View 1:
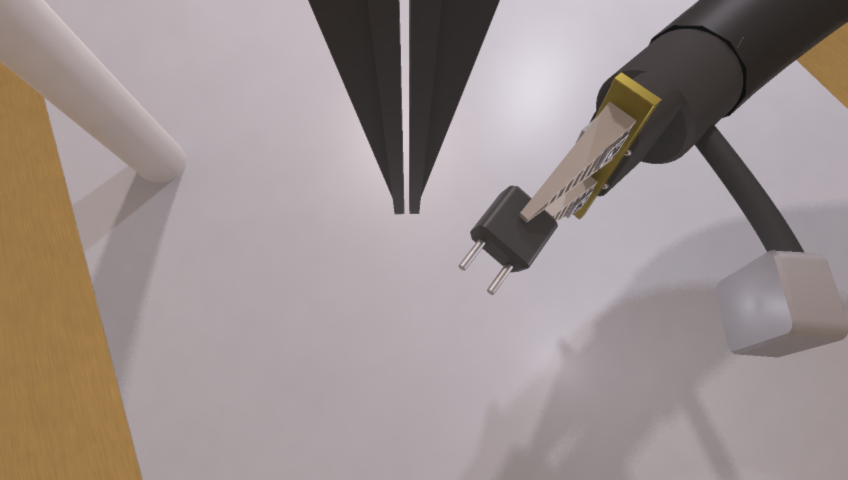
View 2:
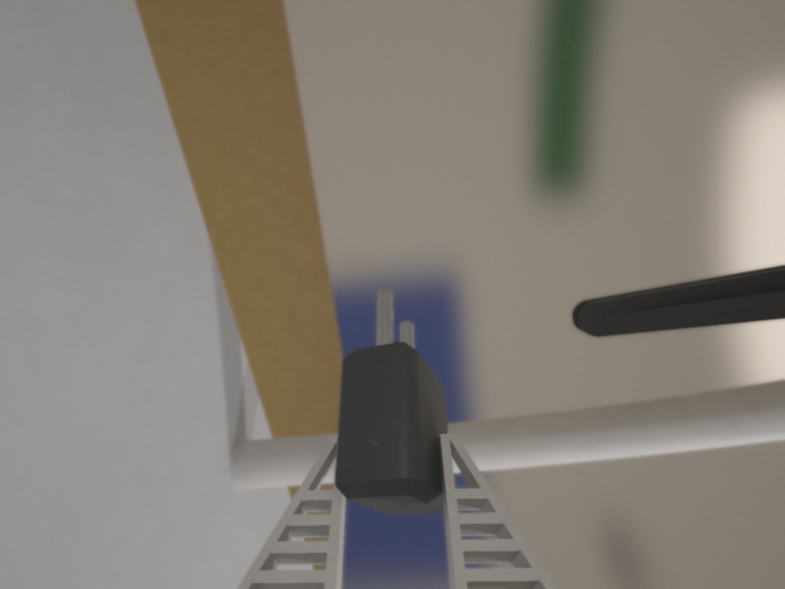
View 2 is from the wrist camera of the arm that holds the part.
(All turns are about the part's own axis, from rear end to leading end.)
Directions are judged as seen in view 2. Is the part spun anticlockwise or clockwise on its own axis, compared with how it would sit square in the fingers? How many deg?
anticlockwise, 19 degrees

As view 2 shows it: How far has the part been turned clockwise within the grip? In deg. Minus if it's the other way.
-19
